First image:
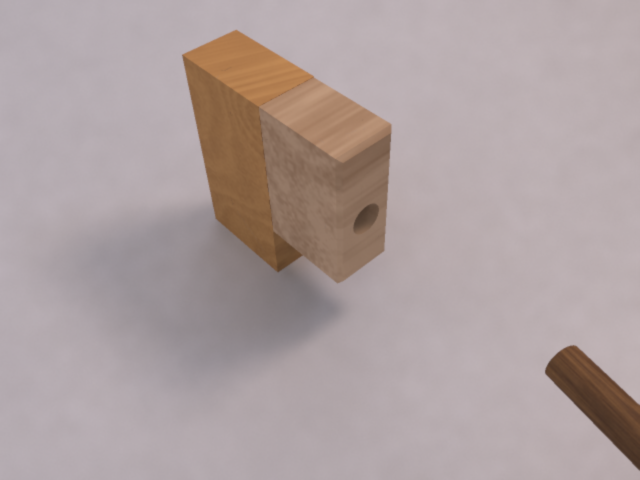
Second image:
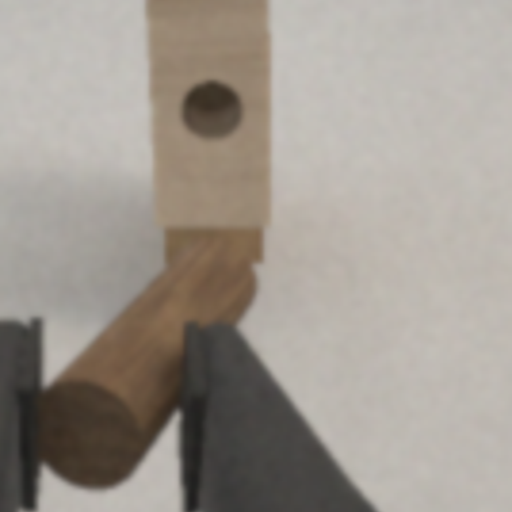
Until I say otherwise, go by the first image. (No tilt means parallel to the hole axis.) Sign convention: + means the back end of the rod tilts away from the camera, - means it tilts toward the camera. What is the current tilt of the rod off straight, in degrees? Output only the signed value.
-14
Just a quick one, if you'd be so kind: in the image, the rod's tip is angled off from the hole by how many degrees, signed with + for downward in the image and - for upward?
-8°
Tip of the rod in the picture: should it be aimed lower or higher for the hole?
lower
